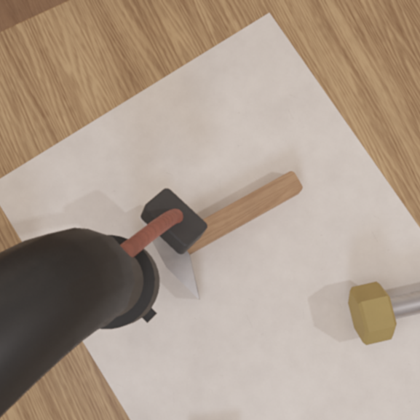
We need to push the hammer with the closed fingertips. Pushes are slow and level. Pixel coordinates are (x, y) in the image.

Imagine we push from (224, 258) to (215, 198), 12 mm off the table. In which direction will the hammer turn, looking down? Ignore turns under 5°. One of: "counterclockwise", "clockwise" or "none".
counterclockwise
